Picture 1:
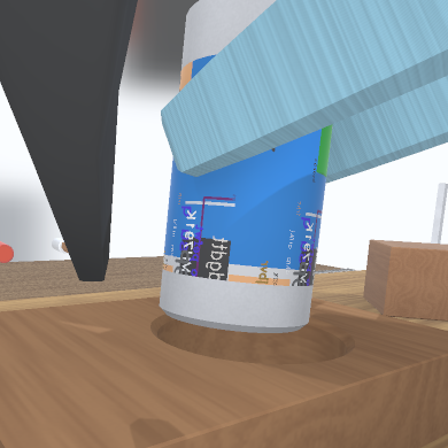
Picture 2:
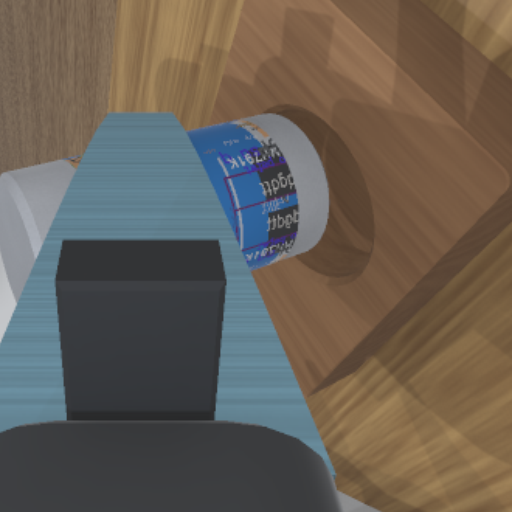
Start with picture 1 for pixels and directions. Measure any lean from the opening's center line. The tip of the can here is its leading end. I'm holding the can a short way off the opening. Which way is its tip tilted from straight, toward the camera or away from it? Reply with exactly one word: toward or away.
toward
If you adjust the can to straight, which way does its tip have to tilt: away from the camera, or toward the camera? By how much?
Away from the camera, 5 degrees
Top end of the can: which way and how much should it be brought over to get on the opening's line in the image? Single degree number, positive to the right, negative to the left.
-2°
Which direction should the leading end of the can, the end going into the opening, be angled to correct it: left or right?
right
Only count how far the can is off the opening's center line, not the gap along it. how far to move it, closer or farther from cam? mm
closer, 4.6 mm
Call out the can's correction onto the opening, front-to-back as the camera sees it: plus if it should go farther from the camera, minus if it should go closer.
-4.6 mm
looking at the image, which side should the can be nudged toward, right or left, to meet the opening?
right
